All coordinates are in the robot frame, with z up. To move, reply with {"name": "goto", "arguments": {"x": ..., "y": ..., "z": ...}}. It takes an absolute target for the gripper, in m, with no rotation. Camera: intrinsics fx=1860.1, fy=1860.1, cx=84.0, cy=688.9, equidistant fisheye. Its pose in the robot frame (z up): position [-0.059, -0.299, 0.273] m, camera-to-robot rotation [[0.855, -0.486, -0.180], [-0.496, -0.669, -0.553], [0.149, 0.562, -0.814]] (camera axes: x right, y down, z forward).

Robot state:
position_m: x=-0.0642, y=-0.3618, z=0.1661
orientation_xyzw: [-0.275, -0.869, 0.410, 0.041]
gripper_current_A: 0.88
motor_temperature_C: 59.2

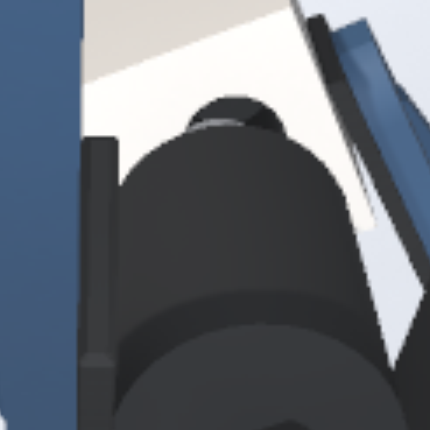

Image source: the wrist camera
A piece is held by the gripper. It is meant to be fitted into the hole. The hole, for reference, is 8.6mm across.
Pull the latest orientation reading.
[-0.275, -0.869, 0.410, 0.041]
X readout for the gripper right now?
-0.0642 m
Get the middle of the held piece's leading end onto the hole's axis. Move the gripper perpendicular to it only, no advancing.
{"name": "goto", "arguments": {"x": -0.0631, "y": -0.3636, "z": 0.1663}}
